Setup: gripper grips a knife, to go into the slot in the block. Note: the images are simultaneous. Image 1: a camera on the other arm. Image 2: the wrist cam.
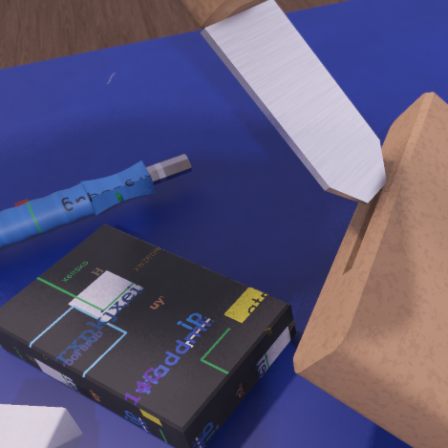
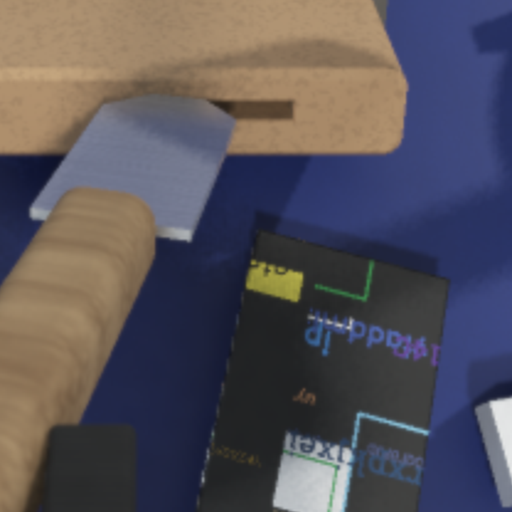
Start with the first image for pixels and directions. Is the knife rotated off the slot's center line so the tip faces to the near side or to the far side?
near side

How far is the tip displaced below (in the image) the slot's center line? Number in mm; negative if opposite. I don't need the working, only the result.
-7.8

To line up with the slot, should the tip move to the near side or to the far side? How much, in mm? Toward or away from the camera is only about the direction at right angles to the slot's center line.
3.5 mm to the near side

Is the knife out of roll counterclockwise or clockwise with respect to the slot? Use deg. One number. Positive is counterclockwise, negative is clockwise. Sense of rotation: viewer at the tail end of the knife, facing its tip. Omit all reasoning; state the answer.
0

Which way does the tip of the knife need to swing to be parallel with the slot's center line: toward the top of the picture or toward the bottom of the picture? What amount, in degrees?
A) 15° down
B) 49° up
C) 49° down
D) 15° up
D
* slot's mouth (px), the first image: (362, 228)
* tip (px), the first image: (376, 193)
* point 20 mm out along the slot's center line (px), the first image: (286, 171)
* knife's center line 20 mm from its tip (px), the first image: (319, 118)
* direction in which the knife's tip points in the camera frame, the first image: [0.60, 0.78, 0.19]
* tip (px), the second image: (178, 98)
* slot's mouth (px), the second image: (221, 111)
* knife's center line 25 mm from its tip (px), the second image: (145, 159)
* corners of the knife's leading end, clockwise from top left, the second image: (152, 93), (205, 99), (205, 104), (152, 97)
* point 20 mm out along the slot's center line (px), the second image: (229, 174)
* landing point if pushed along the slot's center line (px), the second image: (178, 94)
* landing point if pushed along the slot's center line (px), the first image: (381, 196)
